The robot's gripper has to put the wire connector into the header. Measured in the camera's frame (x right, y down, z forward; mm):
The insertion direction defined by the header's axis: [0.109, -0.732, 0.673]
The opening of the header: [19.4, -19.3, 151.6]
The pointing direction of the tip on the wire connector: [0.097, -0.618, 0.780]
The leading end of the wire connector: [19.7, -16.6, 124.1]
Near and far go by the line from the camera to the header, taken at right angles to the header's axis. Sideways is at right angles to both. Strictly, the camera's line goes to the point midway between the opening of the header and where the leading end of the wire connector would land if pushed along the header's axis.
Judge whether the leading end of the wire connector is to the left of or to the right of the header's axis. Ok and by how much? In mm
4.1 mm right
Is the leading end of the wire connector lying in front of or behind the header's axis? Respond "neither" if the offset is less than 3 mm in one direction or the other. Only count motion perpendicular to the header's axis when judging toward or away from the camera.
in front
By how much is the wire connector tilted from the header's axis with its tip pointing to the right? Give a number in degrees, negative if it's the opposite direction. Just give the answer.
-1
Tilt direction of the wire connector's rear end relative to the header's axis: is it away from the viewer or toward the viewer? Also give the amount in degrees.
9 degrees toward
